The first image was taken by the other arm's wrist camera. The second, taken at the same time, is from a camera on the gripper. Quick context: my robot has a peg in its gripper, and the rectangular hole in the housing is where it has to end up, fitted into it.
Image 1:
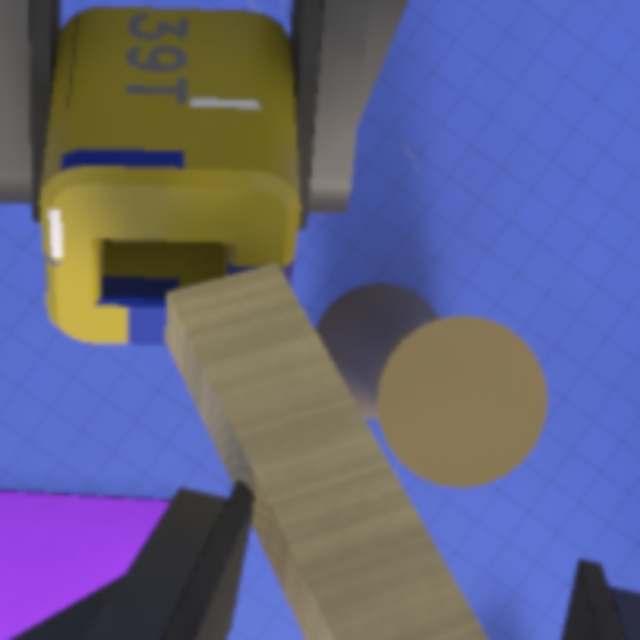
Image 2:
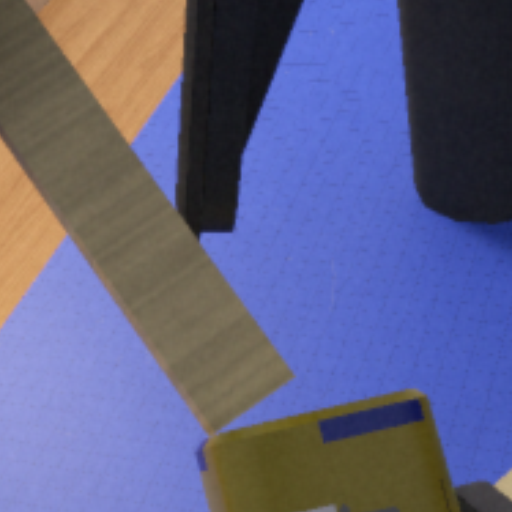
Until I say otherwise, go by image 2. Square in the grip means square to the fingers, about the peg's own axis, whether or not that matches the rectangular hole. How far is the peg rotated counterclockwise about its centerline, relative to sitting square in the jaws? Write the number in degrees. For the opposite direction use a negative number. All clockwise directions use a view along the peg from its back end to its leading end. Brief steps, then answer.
Across its leading end, its midline runs from (212, 435) to (290, 379)
Square in the fingers, that would run from (212, 435) to (290, 379)
So it's rolled about 0°
So: 0
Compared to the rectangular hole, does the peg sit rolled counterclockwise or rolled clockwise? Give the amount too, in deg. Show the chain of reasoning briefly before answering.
Across its leading end, its midline runs from (212, 435) to (290, 379)
Matched to the rectangular hole, that would run from (212, 435) to (290, 379)
So it's rolled about 0°
So: 0°
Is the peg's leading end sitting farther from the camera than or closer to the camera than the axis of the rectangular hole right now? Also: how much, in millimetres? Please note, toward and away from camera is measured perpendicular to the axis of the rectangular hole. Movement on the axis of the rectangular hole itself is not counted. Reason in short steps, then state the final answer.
Image 2: leading end at (251, 407), rectangular hole at (305, 415)
Image 1: leading end at (221, 303), rectangular hole at (163, 275)
Let g be the gap along the axis, d the offset away from image 2's camera, and s the offset to the right in image 2
s ≈ -4.9 mm
In image 2 it looks 2.0 mm out along the axis: 1.0 g - 0.02 d = 2.0
In image 1 it looks 2.2 mm out along the axis: 0.75 g + 0.65 d - 0.11 s = 2.2
Solving: g = 2.0 mm, d = 0.2 mm
So: farther, 0.2 mm
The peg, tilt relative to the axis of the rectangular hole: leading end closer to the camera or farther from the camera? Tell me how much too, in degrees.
farther, 4°
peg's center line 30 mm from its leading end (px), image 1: (381, 615)
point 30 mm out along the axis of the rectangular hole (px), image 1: (152, 602)
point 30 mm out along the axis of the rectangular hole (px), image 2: (231, 129)
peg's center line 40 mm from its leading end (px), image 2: (27, 90)
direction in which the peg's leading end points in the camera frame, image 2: [0.57, 0.81, -0.17]
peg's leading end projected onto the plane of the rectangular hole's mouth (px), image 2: (256, 426)
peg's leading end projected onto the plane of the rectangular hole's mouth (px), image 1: (221, 285)
